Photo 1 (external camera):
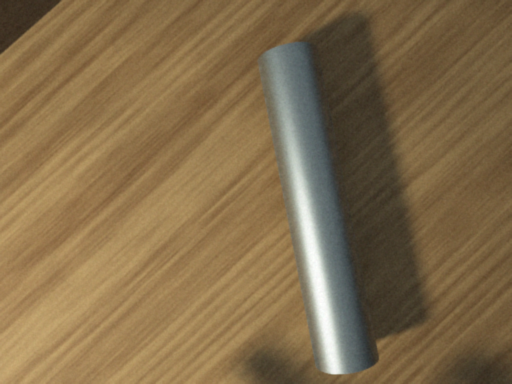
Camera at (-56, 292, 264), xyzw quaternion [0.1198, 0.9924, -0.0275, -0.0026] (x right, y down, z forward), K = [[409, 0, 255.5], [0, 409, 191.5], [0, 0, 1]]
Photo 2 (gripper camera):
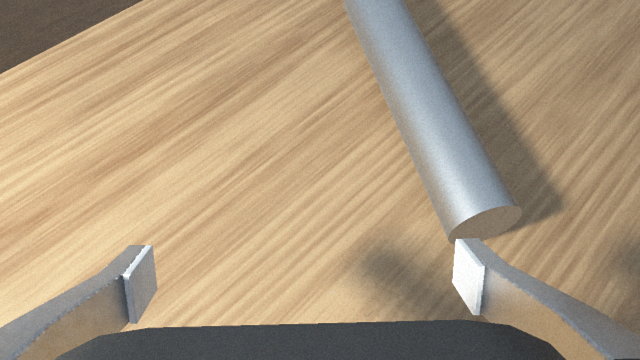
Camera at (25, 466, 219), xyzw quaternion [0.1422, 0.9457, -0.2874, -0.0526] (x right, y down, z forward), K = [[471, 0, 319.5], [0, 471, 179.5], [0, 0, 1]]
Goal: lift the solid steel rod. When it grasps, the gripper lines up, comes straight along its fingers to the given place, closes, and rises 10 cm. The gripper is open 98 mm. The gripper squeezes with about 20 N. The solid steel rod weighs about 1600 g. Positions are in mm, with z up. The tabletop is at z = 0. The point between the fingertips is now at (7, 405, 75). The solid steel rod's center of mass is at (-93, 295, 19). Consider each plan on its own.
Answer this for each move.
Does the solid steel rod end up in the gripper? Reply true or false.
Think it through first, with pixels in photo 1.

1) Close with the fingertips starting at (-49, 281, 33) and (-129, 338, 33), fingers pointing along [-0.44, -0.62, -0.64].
Open fingertips: (239, 199) and (402, 264)
Their height above the table: 33 mm
Way in: clear.
The fingers overlap it by 16 mm from their tips.
They meet a corner or a slope.
That's too steep for friction to hold.
Answer: false

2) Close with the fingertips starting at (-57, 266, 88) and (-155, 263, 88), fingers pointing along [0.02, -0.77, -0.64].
Open fingertips: (244, 155) and (460, 96)
Their height above the table: 88 mm
Way in: clear.
Between the pads: nothing. They close 58 mm to the side of it.
Answer: false
